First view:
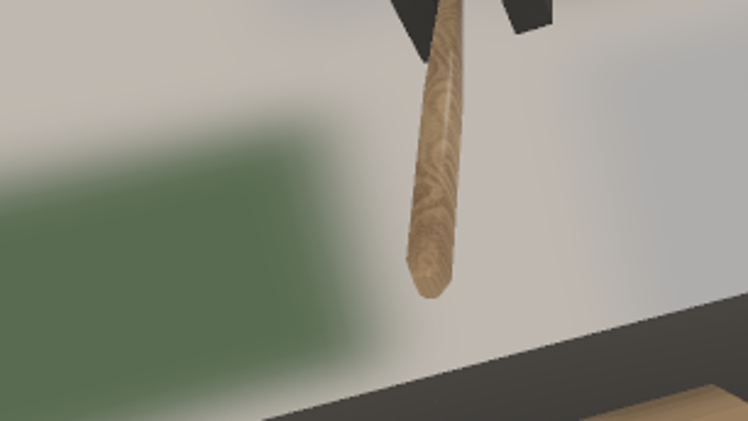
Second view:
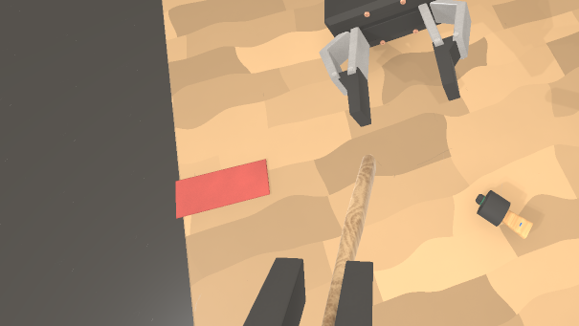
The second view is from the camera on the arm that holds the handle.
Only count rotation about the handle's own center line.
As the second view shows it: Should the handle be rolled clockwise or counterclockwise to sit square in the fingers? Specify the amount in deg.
8 degrees clockwise

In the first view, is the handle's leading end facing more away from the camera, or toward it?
toward
